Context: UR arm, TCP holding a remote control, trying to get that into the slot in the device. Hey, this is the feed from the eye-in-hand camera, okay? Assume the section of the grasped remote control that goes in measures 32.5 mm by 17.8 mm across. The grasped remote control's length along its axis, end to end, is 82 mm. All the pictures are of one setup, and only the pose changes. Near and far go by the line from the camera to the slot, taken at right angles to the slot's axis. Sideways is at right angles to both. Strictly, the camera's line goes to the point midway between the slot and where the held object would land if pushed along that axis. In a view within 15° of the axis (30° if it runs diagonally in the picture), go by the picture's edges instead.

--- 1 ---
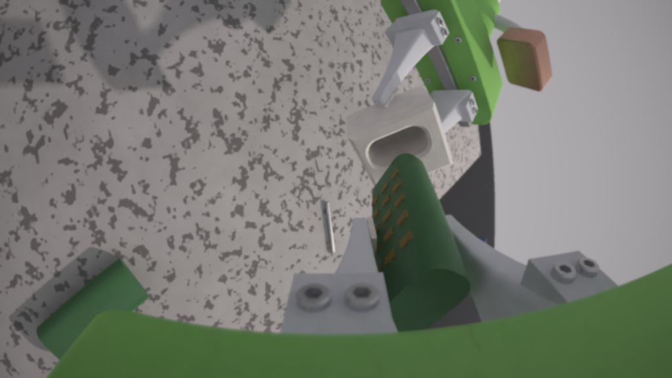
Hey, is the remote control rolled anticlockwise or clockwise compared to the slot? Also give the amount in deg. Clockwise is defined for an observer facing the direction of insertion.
Anticlockwise, 34.0 degrees

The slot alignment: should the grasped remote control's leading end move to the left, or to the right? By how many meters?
Right, 0.0054 m

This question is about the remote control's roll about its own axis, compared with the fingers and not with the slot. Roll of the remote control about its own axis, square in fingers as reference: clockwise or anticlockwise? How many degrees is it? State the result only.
Clockwise, 31.2 degrees

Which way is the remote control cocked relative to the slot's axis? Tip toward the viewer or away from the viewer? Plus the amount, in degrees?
Away, 13.0 degrees

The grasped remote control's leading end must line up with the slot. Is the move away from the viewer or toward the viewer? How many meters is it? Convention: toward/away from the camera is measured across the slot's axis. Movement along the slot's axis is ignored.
Toward, 0.0090 m

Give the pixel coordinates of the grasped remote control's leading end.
(398, 181)

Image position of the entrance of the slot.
(399, 148)

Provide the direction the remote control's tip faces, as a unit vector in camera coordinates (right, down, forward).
[0.11, -0.45, 0.88]

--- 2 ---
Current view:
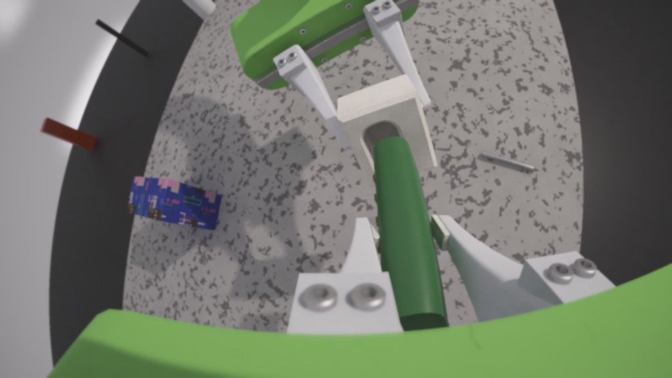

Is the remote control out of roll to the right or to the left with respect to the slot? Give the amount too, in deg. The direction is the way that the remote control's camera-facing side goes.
Left, 1.6 degrees

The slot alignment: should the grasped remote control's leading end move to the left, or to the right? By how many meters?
Left, 0.0035 m

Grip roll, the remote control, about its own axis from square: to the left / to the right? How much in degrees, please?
Left, 23.5 degrees

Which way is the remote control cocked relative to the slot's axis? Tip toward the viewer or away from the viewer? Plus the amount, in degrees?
Toward, 3.3 degrees

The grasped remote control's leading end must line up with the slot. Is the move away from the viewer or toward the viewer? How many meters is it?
Away, 0.0007 m

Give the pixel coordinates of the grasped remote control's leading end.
(396, 163)

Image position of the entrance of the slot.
(386, 150)

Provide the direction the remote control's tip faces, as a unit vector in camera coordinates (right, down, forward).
[0.04, -0.70, 0.72]

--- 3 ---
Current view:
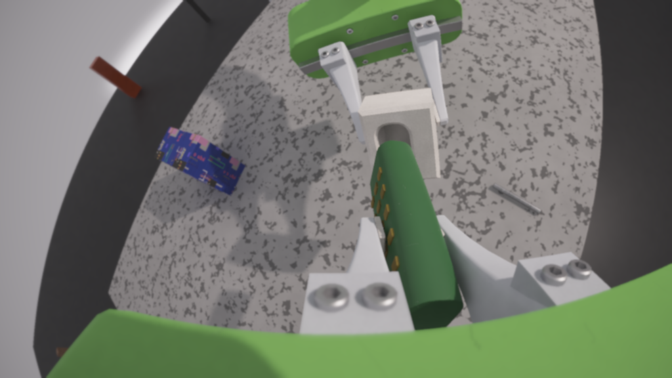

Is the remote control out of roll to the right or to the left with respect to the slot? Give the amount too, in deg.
Right, 21.0 degrees

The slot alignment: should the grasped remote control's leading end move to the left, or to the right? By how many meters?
Right, 0.0012 m

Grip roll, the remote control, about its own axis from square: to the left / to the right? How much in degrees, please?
Right, 7.3 degrees

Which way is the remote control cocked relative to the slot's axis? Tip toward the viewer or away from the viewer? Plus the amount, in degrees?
Toward, 0.6 degrees

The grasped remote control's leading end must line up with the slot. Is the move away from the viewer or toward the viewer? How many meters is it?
Away, 0.0045 m

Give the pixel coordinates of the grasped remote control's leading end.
(390, 168)

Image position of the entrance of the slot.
(395, 151)

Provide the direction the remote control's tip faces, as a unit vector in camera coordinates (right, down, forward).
[0.01, -0.63, 0.78]

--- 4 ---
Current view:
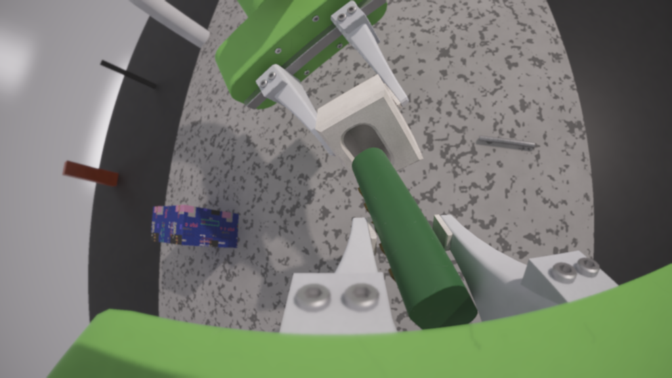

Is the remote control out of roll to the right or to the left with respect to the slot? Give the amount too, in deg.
Left, 0.2 degrees

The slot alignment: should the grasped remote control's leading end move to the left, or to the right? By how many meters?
Left, 0.0027 m

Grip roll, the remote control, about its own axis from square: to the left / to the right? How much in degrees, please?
Left, 32.0 degrees

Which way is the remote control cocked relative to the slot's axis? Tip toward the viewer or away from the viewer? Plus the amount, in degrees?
Away, 4.2 degrees

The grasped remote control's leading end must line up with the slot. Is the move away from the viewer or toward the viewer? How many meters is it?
Toward, 0.0023 m

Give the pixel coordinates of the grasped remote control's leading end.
(377, 175)

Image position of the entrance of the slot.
(368, 151)

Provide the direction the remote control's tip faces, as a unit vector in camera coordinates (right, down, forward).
[-0.15, -0.54, 0.83]

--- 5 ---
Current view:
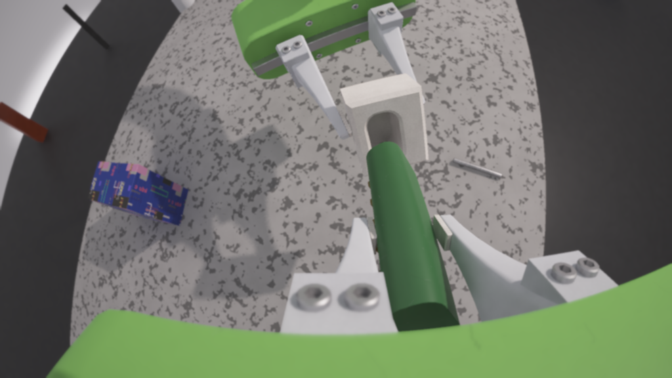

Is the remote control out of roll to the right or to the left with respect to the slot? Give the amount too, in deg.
Left, 19.4 degrees

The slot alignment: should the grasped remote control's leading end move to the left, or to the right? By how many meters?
Right, 0.0040 m

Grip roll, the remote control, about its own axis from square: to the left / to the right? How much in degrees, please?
Left, 31.9 degrees

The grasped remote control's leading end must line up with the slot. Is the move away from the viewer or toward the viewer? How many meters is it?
Toward, 0.0010 m

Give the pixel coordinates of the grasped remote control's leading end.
(392, 168)

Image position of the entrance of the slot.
(386, 140)

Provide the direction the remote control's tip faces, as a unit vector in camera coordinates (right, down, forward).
[0.01, -0.63, 0.78]
